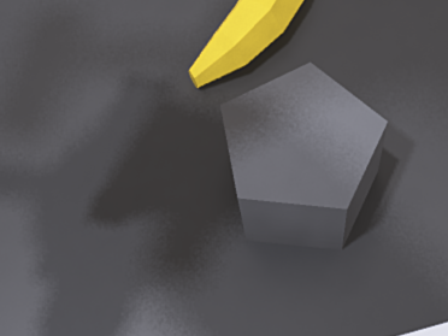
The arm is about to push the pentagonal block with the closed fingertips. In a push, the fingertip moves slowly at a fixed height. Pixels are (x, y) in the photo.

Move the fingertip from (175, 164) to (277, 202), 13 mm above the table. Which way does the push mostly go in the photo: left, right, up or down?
right

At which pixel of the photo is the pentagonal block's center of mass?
(301, 162)

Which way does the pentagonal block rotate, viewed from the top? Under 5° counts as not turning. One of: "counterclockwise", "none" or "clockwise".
counterclockwise
